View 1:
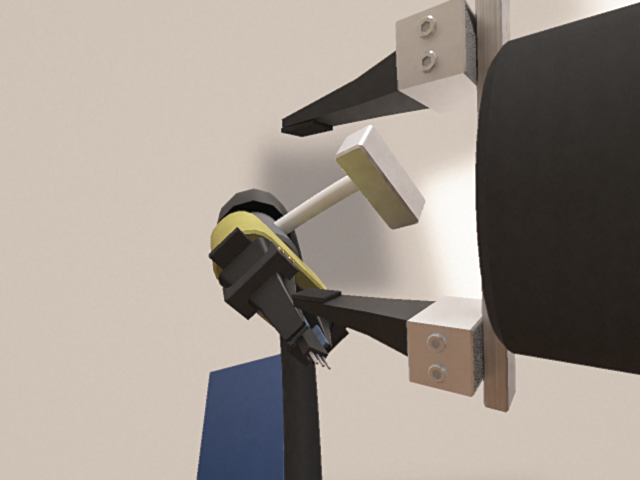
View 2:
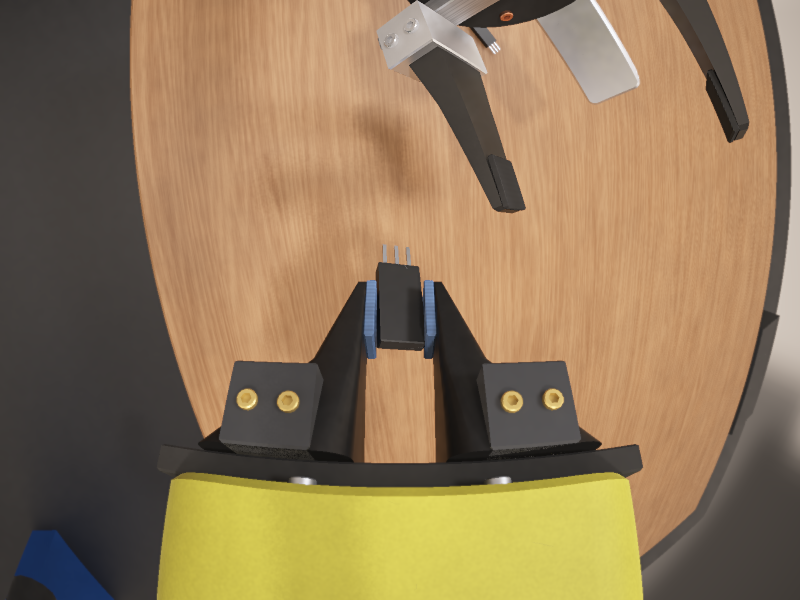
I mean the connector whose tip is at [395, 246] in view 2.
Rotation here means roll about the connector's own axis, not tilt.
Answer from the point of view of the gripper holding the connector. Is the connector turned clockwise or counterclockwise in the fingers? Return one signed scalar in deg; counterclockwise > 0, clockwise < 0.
-13

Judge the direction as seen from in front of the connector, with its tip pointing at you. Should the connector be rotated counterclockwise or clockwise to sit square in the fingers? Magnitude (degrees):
clockwise, 13°

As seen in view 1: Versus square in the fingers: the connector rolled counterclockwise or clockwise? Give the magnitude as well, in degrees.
counterclockwise, 13°

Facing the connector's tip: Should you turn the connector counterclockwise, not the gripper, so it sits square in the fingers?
no

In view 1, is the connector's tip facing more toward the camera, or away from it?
toward
